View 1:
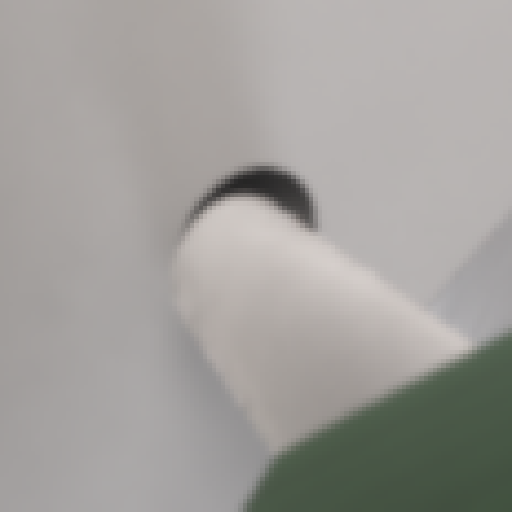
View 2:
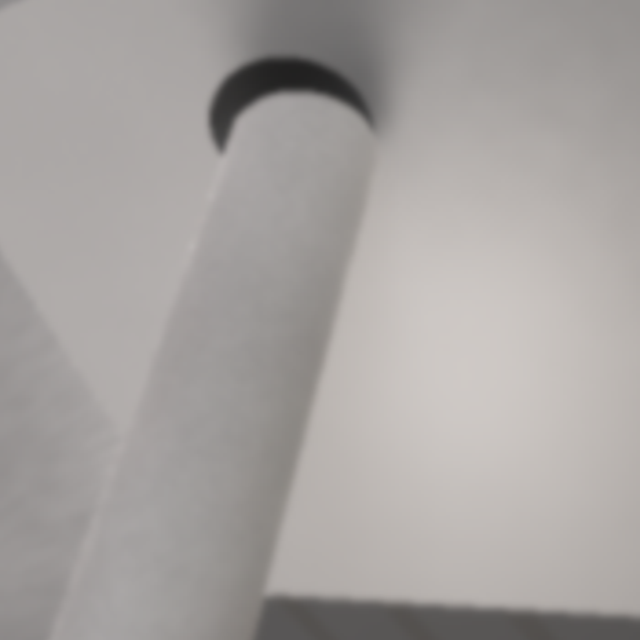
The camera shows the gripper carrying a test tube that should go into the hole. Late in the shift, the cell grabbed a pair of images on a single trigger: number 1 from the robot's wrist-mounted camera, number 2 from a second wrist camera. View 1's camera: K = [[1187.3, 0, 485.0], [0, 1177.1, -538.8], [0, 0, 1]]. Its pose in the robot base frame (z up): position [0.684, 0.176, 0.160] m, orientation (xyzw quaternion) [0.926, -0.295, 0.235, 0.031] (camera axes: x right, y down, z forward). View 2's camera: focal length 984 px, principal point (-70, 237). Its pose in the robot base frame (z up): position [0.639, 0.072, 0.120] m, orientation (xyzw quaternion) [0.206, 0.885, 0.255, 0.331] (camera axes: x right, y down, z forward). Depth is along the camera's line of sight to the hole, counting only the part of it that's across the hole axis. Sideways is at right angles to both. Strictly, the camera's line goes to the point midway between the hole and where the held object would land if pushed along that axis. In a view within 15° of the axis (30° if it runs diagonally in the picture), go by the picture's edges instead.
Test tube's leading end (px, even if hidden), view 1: (234, 265)
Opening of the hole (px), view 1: (248, 242)
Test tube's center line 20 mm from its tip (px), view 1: (287, 320)
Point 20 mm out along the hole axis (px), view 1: (320, 374)
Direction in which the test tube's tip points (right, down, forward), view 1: [-0.38, 0.37, 0.85]
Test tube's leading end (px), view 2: (306, 136)
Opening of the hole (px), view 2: (287, 127)
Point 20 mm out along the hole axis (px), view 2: (216, 277)
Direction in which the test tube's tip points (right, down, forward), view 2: [0.40, -0.80, 0.45]
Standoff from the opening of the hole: 1.7 mm
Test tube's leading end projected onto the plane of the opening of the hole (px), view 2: (311, 125)
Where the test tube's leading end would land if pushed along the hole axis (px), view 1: (229, 256)
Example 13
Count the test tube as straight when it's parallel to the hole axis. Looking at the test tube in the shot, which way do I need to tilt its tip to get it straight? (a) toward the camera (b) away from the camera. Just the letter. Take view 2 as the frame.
b
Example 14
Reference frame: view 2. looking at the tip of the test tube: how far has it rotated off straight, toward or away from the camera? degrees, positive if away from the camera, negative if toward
-17°
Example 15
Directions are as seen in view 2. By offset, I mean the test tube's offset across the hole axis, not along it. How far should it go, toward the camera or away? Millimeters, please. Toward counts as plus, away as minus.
-1.0 mm
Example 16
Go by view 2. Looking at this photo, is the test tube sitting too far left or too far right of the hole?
It's sitting too far right.
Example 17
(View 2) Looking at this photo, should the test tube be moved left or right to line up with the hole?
It should be moved left.
